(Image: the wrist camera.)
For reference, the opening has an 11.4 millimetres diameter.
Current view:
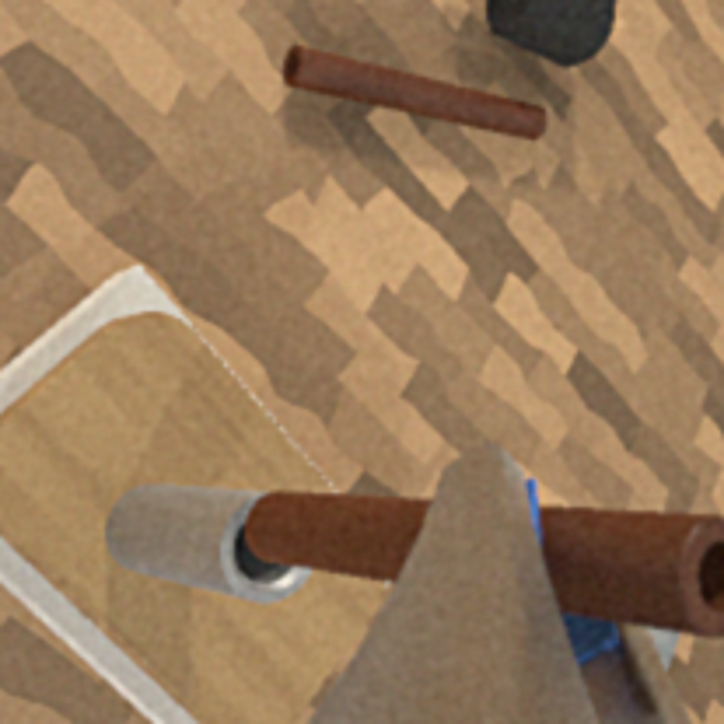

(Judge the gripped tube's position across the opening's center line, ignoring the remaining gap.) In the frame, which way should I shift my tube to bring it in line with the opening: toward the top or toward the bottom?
bottom

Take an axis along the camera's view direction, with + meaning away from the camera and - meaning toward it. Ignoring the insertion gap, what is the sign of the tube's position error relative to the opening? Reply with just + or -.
-

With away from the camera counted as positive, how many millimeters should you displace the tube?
3.5 mm
